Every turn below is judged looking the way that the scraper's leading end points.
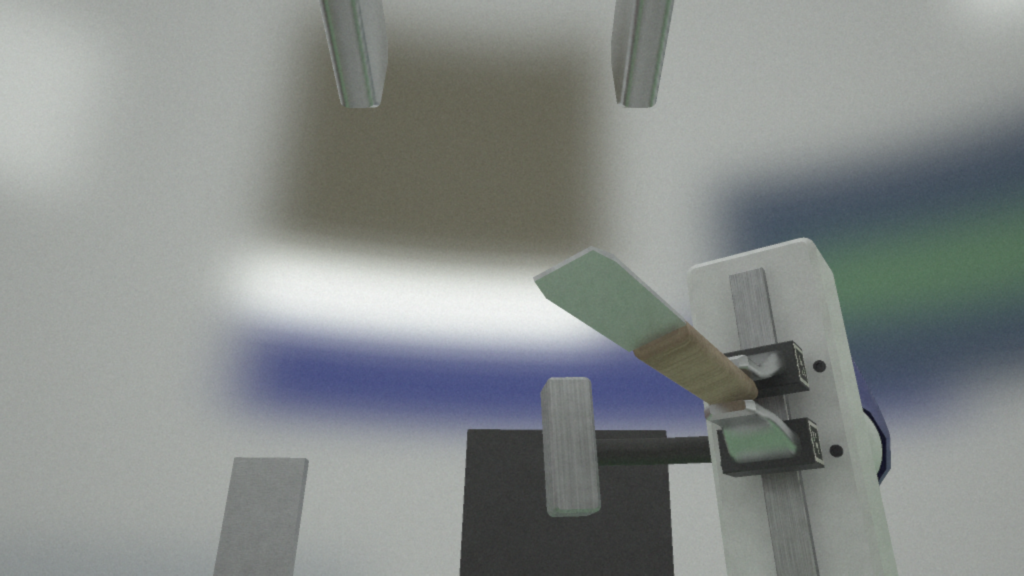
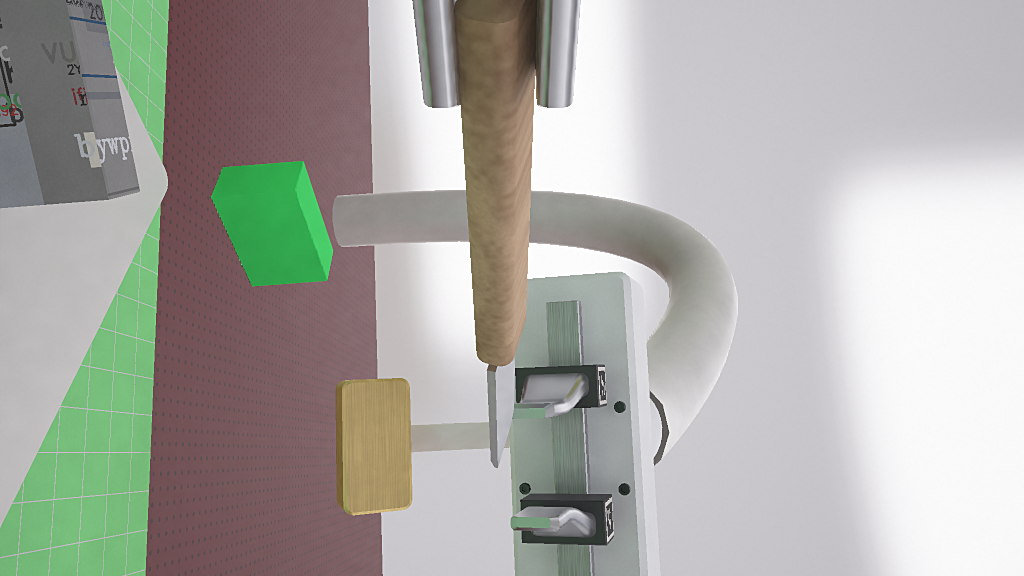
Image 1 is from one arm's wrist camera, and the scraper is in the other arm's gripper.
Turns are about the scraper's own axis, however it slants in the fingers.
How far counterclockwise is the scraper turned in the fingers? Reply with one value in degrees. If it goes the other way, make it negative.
-15
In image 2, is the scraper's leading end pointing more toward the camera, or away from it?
away
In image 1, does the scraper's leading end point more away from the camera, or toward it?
toward
